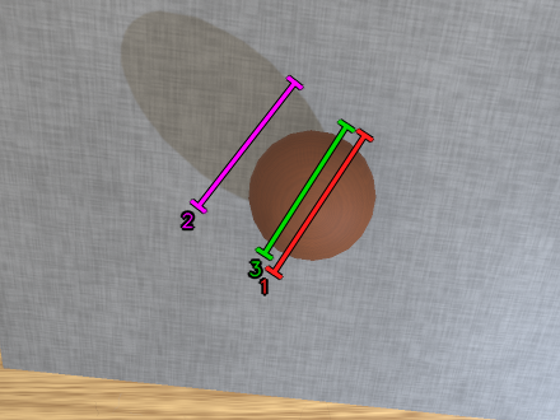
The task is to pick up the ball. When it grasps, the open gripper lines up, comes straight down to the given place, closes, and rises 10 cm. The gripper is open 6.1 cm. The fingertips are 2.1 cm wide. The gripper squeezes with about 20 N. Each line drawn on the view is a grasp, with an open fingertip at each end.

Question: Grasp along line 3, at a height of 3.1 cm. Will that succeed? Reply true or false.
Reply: true
